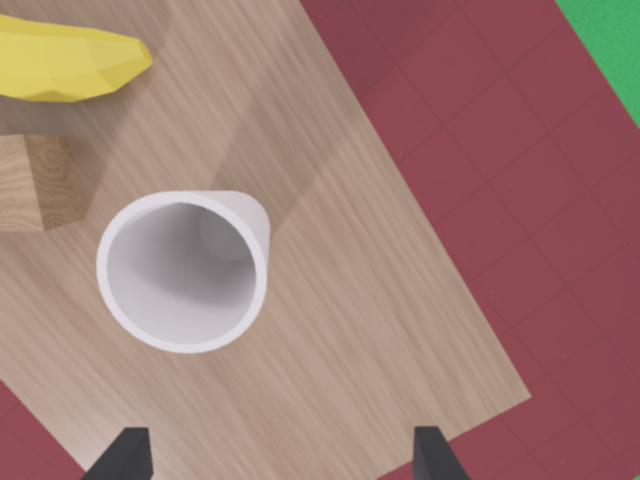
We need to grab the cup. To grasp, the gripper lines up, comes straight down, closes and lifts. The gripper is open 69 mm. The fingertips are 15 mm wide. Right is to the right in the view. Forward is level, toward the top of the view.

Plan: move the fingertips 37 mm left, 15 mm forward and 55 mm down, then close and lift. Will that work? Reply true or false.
true

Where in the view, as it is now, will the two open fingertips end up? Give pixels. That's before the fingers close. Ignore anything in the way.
[109, 312] and [286, 312]

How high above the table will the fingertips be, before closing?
76 mm
